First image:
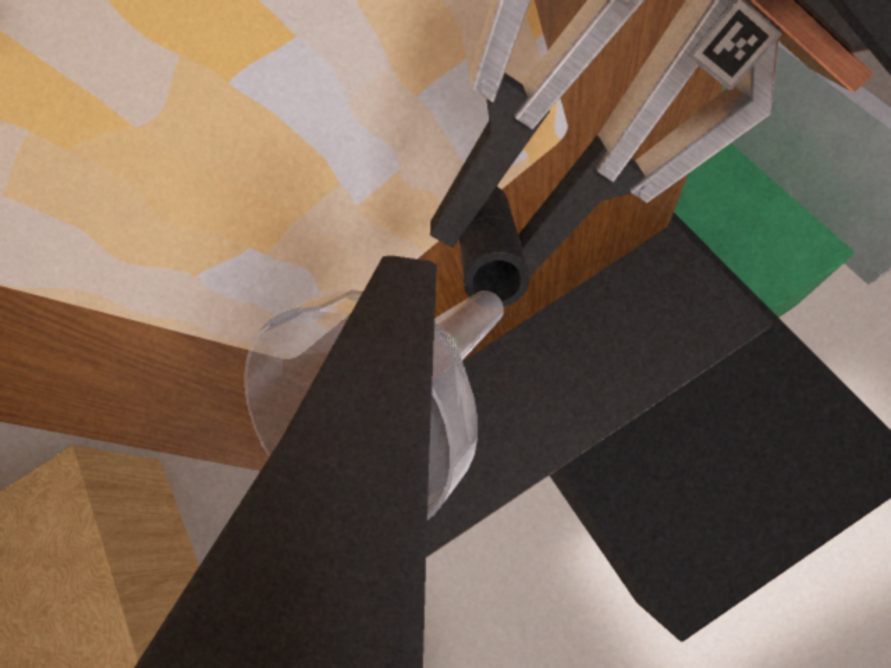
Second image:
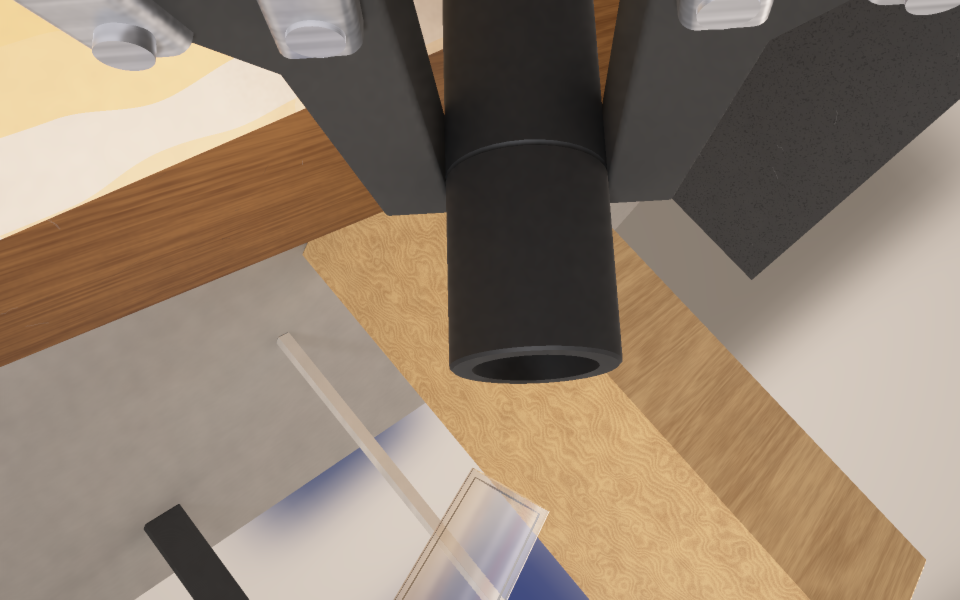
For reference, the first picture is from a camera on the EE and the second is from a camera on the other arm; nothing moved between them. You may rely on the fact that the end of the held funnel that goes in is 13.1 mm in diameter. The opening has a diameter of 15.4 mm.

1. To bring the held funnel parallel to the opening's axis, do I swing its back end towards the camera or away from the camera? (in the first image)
away
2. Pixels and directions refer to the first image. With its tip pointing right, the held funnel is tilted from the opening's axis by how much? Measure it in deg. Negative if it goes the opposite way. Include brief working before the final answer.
Tip at (486, 307)
30 mm back along its center line: (441, 344)
If it were straight, that would be at (497, 376)
The difference has a component of 49.4 px left
At about 4.01 px/mm, that's 49.4 / 4.01 = 12.3 mm
Its back end leans asin(12.3 / 30) = 24° that way, so its tip points right
Answer: +24
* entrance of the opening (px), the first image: (496, 281)
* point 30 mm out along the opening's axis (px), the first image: (508, 340)
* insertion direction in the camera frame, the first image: [-0.03, -0.61, 0.79]
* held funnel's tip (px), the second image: (510, 489)
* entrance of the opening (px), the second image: (535, 368)
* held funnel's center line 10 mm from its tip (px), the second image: (469, 566)
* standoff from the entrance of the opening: 14.0 mm
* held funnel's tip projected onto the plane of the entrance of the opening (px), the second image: (505, 373)
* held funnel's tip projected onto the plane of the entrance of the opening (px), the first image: (482, 282)
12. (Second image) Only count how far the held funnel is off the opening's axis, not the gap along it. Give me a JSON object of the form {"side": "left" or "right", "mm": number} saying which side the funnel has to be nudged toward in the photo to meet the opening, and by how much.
{"side": "right", "mm": 3.7}
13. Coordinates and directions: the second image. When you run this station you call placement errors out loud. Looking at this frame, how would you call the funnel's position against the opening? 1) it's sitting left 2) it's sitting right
1
